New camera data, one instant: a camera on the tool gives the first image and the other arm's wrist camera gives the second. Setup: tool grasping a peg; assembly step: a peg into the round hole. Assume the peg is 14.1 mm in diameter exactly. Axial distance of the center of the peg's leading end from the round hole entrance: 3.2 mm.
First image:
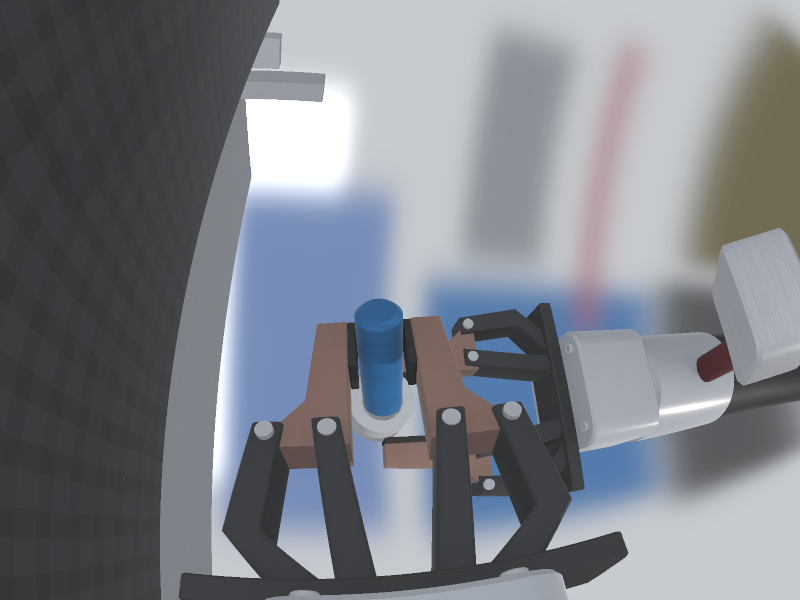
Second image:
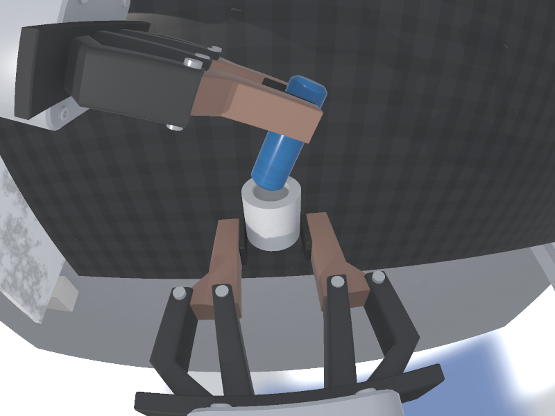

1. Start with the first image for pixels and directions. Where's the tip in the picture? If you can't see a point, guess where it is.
[382, 403]
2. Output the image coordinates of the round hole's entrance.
[382, 400]
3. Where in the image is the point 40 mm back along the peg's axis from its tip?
[378, 320]
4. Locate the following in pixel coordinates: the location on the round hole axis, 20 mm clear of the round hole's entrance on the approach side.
[388, 385]
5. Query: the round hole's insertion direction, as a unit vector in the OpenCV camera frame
[-0.14, 0.45, 0.88]
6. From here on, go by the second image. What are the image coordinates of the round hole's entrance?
[271, 189]
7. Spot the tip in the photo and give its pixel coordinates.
[266, 183]
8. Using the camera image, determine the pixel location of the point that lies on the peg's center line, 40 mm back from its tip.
[306, 90]
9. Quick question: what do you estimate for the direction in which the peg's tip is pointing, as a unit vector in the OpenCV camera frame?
[-0.37, 0.79, 0.49]
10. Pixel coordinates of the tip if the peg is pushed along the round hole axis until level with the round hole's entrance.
[266, 189]
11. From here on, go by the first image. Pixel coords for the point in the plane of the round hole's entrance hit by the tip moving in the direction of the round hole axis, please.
[382, 405]
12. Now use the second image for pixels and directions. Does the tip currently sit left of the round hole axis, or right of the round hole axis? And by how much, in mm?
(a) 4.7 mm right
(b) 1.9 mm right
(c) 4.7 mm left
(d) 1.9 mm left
d
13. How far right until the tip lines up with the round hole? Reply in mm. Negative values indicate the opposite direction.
+1.9
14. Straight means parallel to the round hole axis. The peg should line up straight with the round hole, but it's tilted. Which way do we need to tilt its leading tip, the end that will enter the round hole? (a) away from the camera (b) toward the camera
a
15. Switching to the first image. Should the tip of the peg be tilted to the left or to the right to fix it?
The tip should be tilted to the left.
